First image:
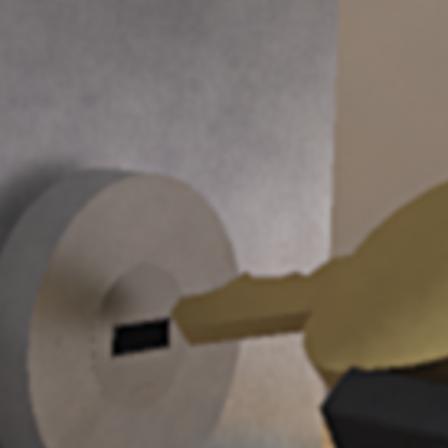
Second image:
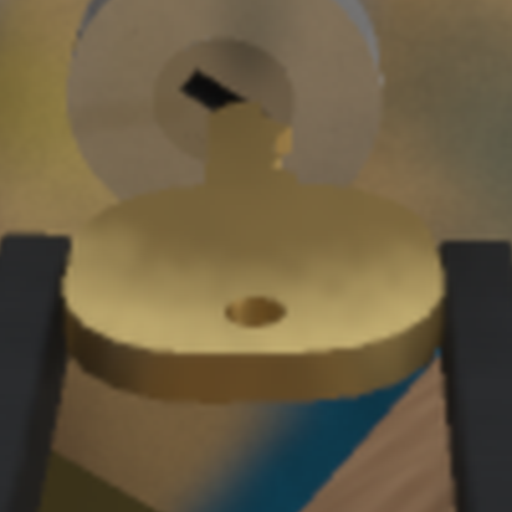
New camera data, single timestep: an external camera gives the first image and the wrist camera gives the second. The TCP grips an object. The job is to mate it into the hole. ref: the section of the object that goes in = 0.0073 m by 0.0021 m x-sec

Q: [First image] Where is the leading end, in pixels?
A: (181, 313)

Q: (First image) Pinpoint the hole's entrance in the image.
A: (141, 336)

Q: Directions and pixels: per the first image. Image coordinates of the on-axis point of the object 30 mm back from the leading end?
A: (436, 278)

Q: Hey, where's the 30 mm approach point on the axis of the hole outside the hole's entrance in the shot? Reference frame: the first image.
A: (417, 380)

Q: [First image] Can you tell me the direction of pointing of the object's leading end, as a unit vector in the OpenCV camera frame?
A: [-0.74, 0.14, 0.66]

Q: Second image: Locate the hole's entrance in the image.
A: (223, 101)

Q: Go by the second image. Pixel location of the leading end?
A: (249, 112)

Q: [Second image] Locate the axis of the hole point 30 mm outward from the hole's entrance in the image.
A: (203, 333)

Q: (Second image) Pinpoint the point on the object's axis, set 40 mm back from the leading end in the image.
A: (255, 332)

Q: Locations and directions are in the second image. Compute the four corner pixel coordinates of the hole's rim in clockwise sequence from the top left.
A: (196, 68), (267, 113), (250, 134), (179, 90)

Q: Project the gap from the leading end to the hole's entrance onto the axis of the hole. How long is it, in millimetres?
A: 3.4 mm

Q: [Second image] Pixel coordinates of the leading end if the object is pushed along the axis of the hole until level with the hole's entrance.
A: (250, 91)

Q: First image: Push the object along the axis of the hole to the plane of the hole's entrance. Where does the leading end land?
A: (152, 308)

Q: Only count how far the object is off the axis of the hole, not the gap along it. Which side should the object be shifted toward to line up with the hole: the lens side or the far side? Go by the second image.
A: the far side

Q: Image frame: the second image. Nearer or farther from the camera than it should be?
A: nearer

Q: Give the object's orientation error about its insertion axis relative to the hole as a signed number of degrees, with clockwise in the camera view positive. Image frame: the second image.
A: -36°

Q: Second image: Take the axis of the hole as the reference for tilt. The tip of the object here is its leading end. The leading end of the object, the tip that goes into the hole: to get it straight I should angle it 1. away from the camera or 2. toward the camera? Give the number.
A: 2

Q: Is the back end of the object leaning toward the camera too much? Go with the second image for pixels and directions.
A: Yes

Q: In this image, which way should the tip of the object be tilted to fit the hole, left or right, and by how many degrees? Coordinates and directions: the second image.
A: Right, 2 degrees
